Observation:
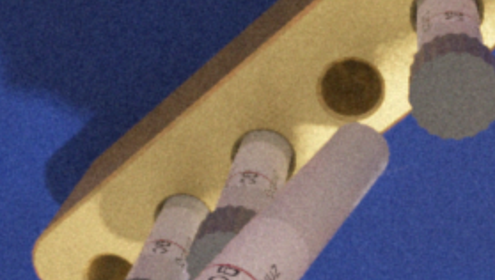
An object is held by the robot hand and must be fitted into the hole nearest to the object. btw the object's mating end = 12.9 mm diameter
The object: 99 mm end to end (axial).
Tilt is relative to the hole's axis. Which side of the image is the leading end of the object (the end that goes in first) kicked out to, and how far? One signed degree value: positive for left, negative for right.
-15°
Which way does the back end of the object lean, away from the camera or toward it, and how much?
Away from the camera, 2 degrees.
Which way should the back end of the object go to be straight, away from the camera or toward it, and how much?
Toward the camera, 2 degrees.
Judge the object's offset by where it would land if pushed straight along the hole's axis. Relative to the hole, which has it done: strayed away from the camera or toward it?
away
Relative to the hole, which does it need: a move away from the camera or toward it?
toward
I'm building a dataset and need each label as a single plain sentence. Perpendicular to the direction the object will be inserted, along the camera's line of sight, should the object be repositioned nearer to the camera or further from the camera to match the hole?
It should be repositioned nearer to the camera.
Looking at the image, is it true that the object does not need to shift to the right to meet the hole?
Yes
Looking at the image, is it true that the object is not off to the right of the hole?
No
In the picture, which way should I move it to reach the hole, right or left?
left
